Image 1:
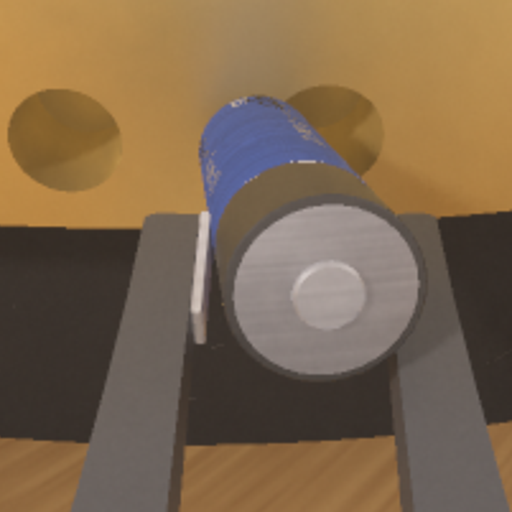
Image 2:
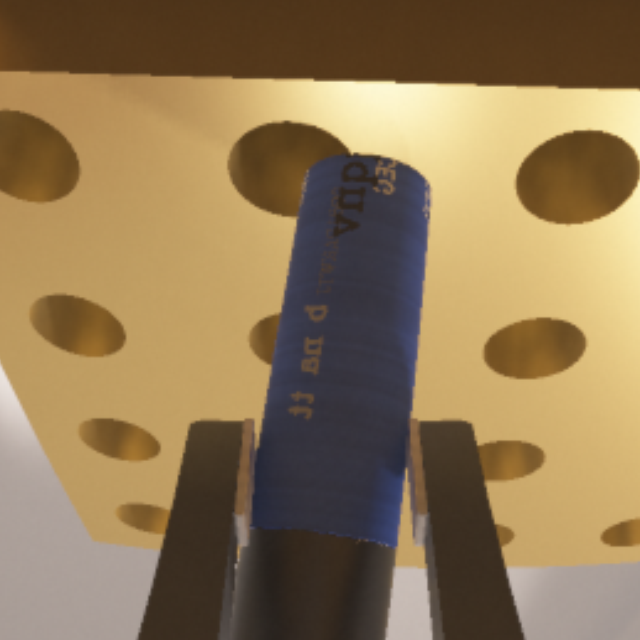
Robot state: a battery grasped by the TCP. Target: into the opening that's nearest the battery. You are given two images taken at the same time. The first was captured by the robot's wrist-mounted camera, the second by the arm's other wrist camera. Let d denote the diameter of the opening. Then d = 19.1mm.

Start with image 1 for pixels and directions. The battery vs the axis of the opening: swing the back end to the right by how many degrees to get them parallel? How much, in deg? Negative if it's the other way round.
-6

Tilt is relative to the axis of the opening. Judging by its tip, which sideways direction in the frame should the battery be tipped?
Right

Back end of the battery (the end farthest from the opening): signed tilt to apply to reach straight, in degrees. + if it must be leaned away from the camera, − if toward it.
16°

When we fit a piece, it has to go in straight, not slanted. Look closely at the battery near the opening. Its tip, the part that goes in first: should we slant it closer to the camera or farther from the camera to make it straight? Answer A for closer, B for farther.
A
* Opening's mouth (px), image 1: (325, 138)
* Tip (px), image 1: (256, 151)
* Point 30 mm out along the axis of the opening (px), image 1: (348, 239)
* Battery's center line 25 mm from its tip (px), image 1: (275, 188)
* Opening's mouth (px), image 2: (292, 171)
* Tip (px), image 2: (367, 186)
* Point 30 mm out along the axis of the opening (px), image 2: (269, 334)
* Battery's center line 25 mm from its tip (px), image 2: (346, 349)
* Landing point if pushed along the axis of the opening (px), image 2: (368, 172)
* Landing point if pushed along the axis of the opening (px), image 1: (256, 143)

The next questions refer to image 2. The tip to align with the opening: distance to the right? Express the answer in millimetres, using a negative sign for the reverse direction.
-11.1
